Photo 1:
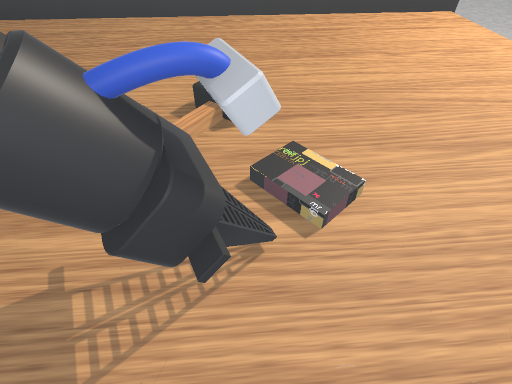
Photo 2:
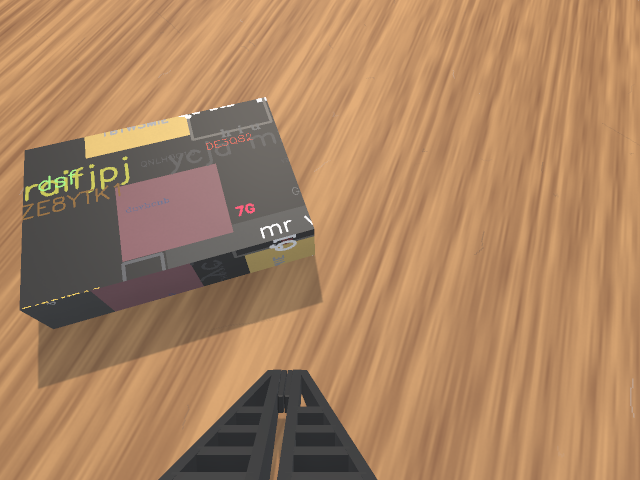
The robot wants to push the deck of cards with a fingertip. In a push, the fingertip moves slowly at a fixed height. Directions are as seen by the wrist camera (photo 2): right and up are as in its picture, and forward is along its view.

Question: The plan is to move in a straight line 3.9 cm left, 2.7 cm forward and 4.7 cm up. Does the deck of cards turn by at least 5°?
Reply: No
